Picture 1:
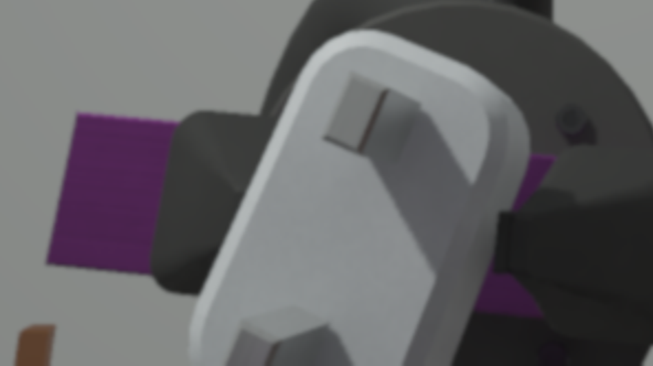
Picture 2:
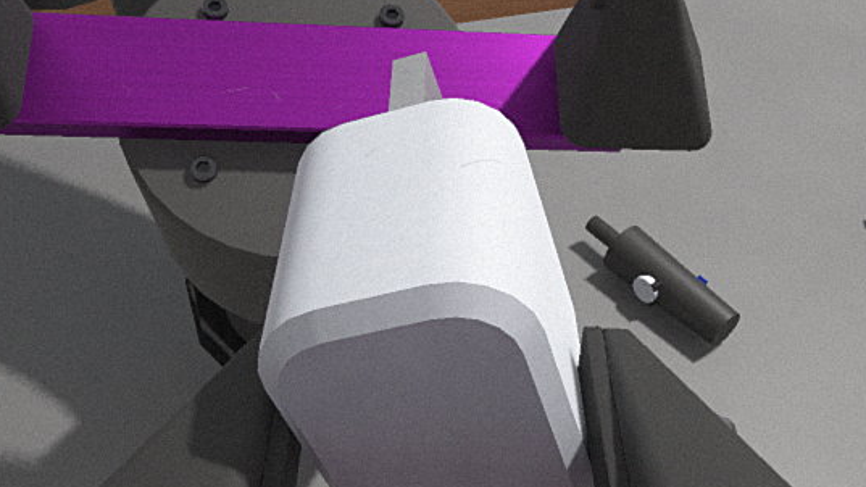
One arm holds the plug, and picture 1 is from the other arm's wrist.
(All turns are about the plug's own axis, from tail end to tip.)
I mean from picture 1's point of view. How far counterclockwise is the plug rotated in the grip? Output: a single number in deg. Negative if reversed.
-17
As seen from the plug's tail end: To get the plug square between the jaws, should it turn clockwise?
yes
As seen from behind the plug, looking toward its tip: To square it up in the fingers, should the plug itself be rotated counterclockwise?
no
